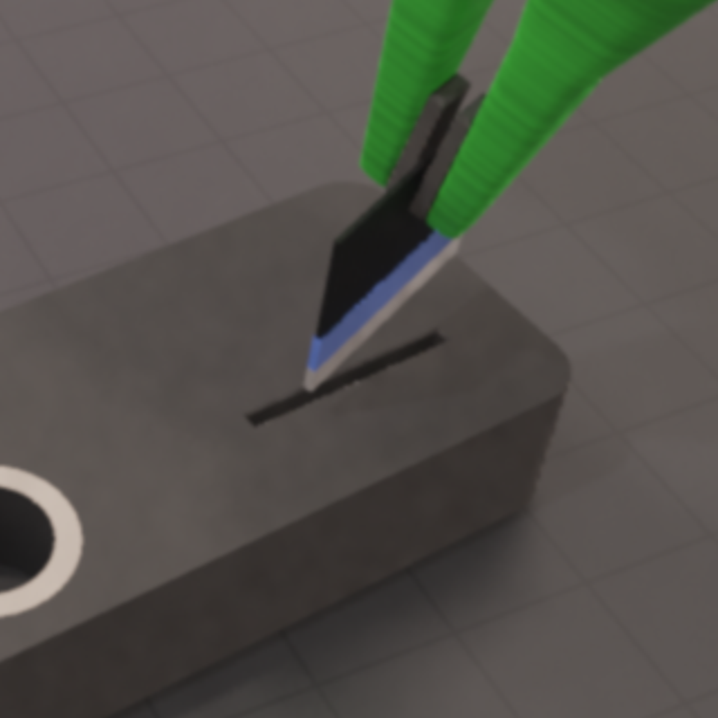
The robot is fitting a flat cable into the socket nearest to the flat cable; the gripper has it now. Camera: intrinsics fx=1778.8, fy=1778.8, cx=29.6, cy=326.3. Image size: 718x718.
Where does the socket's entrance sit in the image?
(348, 376)
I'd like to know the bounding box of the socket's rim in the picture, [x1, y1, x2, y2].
[245, 329, 448, 425]
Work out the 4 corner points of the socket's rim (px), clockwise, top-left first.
(245, 414), (437, 329), (448, 339), (255, 425)
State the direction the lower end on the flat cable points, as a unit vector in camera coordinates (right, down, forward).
[0.02, 0.58, 0.82]
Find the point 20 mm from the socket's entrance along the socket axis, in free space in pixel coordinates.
(372, 249)
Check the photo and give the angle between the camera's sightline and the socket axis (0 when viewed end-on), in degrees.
45°
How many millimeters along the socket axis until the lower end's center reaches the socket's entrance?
7.8 mm
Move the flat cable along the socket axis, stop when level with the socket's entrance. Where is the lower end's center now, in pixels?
(372, 364)
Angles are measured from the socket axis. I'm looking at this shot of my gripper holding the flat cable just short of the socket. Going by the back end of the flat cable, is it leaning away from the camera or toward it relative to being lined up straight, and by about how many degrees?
Toward the camera, 11°
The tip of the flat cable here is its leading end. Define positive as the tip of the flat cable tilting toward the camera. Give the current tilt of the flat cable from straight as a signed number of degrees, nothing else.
-11
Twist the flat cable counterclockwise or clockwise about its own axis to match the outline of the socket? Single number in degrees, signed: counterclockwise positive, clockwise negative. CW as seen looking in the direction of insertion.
-16
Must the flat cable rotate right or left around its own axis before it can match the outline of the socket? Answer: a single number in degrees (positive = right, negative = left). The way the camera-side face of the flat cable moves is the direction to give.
-16
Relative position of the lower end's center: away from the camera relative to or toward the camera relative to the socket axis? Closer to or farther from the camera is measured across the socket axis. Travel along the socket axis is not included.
Away
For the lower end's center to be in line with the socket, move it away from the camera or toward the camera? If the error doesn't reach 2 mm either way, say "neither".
Toward
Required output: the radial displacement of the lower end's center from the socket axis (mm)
3.7 mm
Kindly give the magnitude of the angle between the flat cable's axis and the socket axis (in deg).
11°
